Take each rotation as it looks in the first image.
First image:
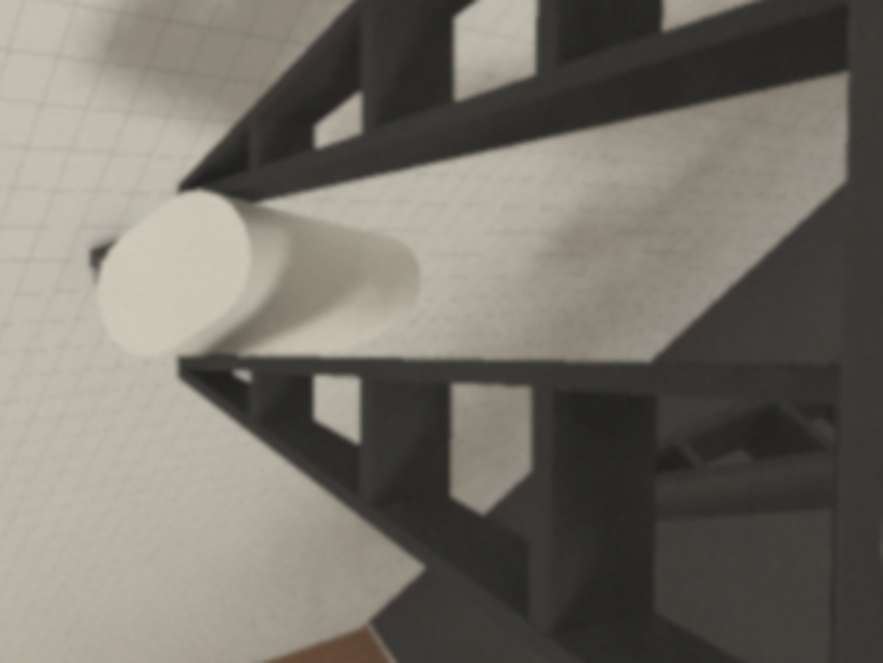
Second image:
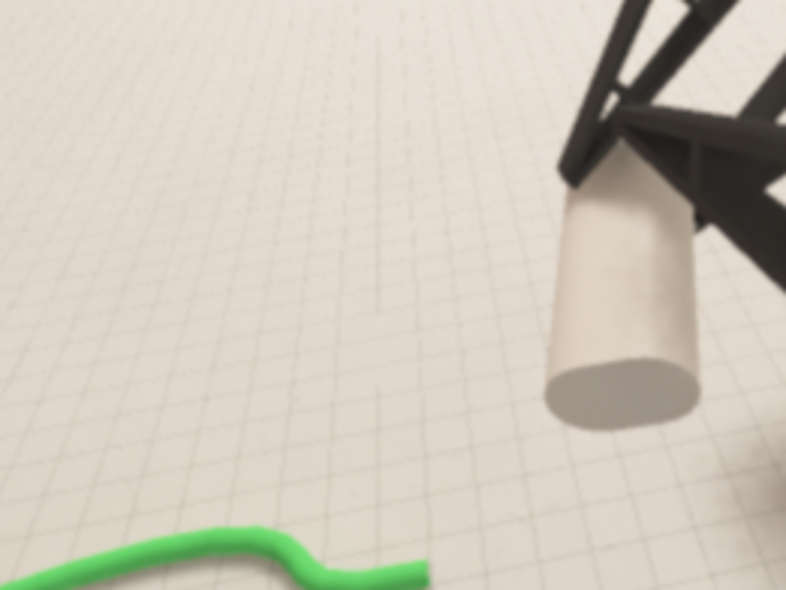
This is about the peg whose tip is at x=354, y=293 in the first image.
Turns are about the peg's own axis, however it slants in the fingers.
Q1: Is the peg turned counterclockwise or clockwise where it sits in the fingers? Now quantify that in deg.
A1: Counterclockwise, 28 deg
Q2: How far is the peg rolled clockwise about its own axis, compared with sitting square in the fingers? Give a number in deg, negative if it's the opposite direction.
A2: -28
